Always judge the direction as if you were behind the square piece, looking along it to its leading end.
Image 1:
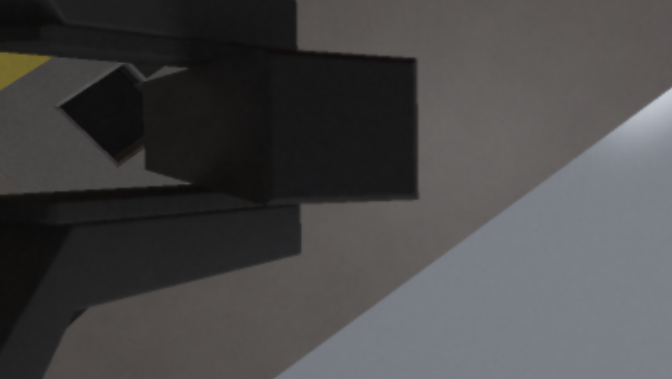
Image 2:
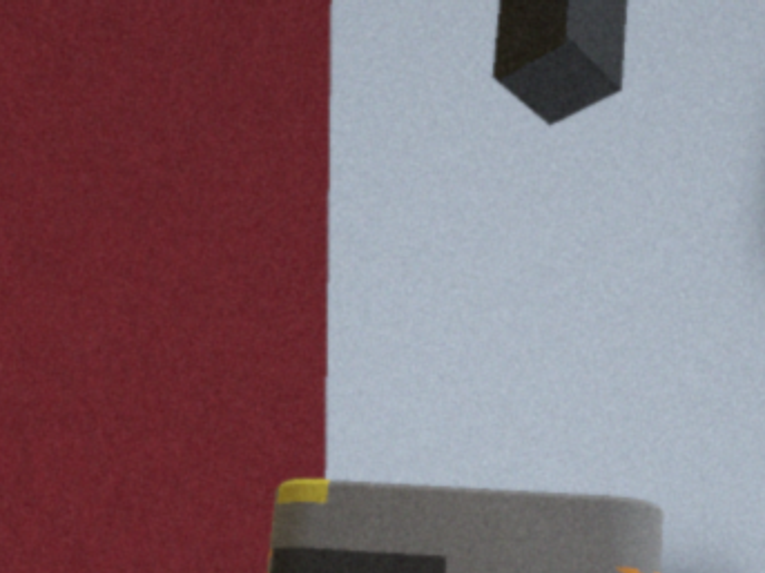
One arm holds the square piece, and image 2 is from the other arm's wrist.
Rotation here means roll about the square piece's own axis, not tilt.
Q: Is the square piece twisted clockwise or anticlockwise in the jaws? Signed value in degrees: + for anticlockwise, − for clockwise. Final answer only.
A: 0.0
